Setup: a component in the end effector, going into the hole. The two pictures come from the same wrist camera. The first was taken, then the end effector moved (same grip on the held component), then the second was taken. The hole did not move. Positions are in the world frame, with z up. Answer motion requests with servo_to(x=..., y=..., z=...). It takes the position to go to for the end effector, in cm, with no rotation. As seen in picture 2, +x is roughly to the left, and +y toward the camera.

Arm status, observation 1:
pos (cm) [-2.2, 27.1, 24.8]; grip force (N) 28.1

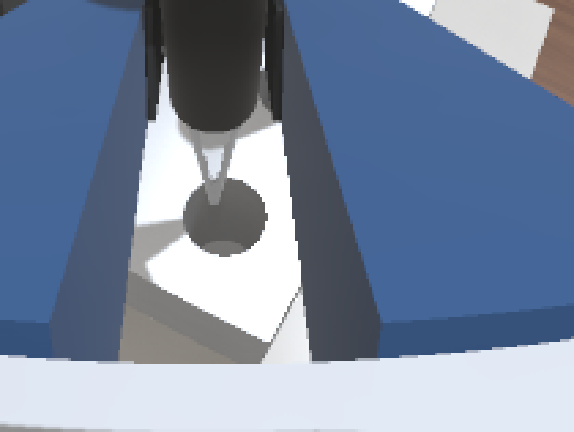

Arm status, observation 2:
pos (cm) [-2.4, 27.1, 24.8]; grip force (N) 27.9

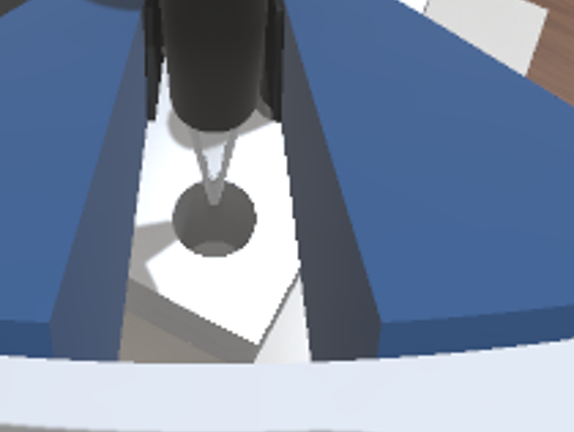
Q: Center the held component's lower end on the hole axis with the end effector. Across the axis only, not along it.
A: servo_to(x=-2.4, y=27.2, z=24.8)
